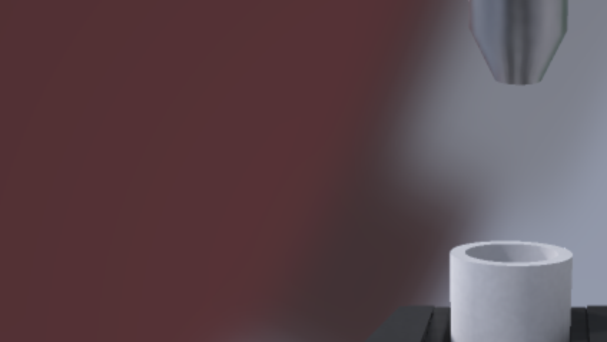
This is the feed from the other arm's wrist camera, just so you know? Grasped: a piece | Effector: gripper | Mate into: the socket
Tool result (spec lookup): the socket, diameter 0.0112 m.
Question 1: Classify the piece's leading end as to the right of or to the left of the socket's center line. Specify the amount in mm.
right, 0.4 mm
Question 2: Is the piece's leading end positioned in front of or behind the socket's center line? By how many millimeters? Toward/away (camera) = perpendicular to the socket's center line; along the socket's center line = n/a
in front, 9.9 mm
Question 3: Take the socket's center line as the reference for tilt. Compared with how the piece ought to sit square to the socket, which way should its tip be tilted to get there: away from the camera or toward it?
Toward it
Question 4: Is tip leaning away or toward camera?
away
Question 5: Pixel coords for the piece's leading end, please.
[518, 79]
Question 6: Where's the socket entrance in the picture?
[511, 252]
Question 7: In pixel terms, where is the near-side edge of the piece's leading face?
[518, 84]
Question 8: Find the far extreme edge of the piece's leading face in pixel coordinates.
[518, 73]
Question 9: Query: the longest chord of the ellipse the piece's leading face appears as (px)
47 px
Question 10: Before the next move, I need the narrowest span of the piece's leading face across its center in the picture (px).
11 px
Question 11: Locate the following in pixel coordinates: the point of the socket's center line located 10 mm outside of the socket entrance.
[513, 168]
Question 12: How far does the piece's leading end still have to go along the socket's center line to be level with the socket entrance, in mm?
20.2 mm
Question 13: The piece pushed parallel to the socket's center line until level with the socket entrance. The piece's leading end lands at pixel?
[514, 271]
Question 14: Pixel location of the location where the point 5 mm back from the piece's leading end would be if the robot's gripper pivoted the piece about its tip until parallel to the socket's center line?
[518, 27]
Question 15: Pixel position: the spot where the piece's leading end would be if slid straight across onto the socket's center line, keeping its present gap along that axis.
[514, 77]
